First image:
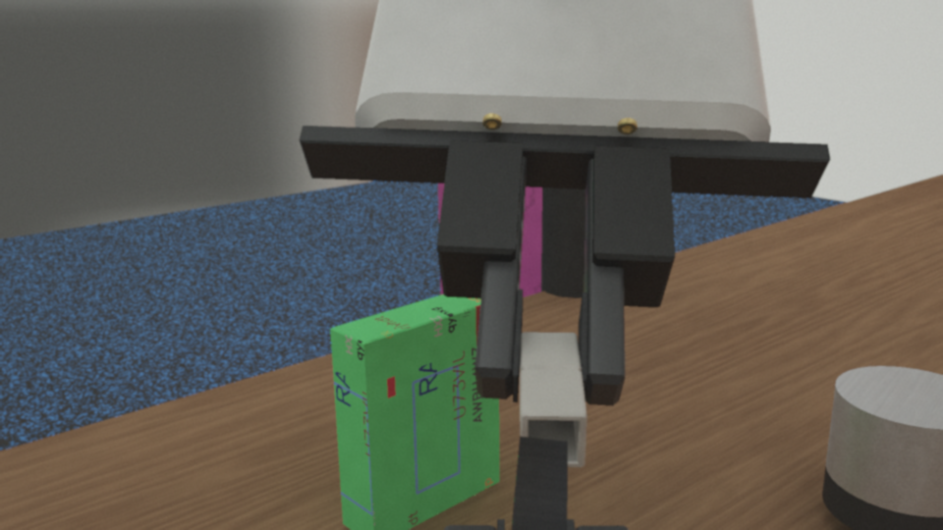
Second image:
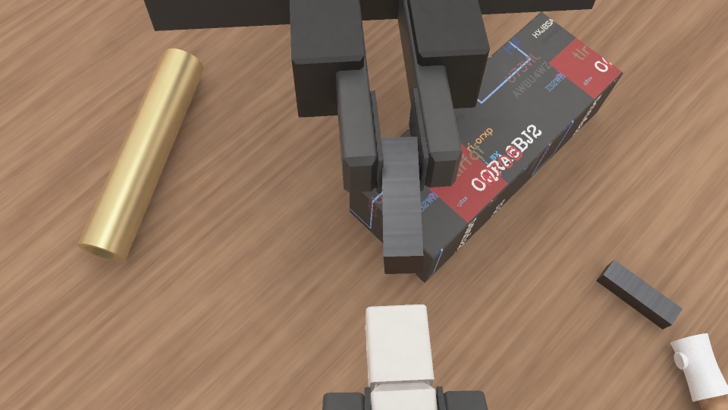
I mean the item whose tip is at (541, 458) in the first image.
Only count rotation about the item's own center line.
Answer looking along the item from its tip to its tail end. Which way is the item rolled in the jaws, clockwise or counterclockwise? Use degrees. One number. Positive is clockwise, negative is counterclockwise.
-4
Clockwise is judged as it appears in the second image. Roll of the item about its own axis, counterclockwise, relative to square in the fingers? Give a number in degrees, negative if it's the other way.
4
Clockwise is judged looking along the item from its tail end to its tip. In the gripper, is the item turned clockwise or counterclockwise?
clockwise
